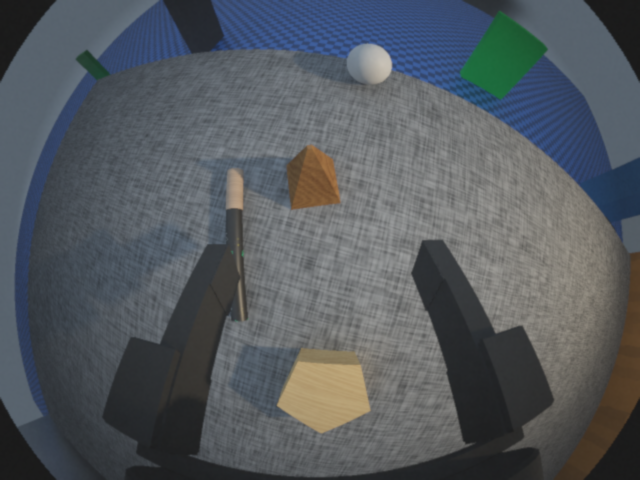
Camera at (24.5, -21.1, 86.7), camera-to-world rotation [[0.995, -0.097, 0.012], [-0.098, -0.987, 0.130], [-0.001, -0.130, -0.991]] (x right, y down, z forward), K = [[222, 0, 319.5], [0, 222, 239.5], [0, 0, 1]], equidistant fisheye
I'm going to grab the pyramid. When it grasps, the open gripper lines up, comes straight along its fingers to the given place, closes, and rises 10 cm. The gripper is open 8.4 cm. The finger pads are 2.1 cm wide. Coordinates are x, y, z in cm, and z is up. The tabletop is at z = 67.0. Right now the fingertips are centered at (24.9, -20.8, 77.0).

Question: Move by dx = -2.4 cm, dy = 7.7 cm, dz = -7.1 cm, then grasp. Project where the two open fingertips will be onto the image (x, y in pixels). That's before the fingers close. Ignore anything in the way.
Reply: (238, 176) and (336, 171)

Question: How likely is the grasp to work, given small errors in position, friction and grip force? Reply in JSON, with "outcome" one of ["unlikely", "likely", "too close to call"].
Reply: {"outcome": "likely"}
